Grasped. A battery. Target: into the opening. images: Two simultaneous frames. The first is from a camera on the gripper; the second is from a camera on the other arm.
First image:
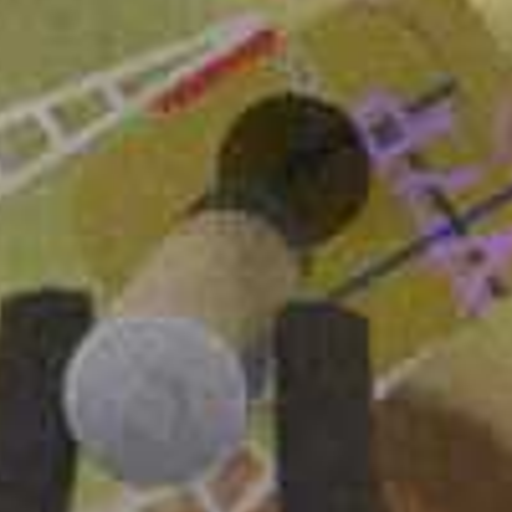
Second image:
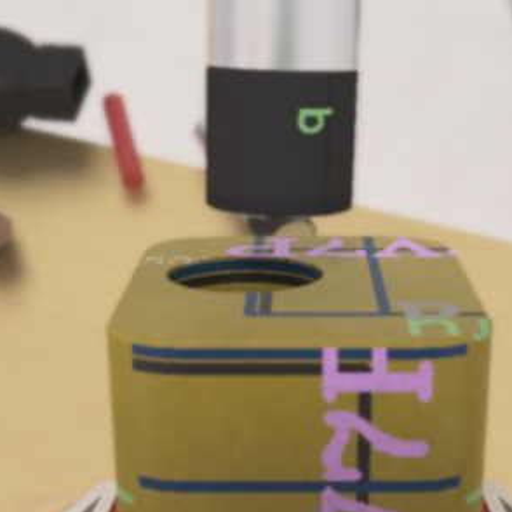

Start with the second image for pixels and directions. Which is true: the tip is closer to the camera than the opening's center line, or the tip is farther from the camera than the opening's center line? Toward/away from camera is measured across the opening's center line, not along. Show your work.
The second image: tip at (279, 207), opening at (245, 273)
The first image: tip at (244, 250), opening at (294, 170)
Let g be the gap along the axis, d the offset away from the second image's camera, and s the offset to the right in the second image
s ≈ 3.5 mm
In the second image it looks 6.3 mm out along the axis: 0.97 g + 0.23 d = 6.3
In the first image it looks 9.6 mm out along the axis: 0.24 g - 0.93 d + 0.27 s = 9.6
Solving: g = 8.2 mm, d = -7.2 mm
Answer: Closer
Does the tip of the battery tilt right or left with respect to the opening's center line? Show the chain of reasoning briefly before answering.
Tip at (279, 207)
10 mm back along its center line: (281, 101)
If it were straight, that would be at (278, 101)
The difference has a component of 3.3 px right
At about 10.62 px/mm, that's 3.3 / 10.62 = 0.3 mm
Its back end leans asin(0.3 / 10) = 2° that way, so its tip points left
Answer: Left
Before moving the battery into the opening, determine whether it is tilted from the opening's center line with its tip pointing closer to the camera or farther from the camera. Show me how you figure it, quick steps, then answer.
Tip at (279, 207)
10 mm back along its center line: (281, 101)
If it were straight, that would be at (278, 101)
The difference has a component of 0.4 px farther from the camera
At about 1.15 px/mm, that's 0.4 / 1.15 = 0.3 mm
Its back end leans asin(0.3 / 10) = 2° that way, so its tip points closer to the camera
Answer: Closer
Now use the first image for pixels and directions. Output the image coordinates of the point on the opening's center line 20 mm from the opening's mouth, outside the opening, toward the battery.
(262, 208)
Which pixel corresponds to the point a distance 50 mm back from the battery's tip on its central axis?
(154, 403)
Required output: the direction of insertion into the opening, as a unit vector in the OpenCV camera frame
[0.20, -0.17, 0.96]
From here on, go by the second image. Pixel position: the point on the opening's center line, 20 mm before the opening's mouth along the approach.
(241, 74)
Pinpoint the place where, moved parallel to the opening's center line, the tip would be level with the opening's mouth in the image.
(279, 289)
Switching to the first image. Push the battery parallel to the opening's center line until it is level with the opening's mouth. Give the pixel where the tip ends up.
(257, 233)
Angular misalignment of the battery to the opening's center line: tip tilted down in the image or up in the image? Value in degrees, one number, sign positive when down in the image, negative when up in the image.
0
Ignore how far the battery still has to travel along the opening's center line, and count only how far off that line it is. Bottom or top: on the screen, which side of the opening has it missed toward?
bottom
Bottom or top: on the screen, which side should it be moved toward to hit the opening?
top
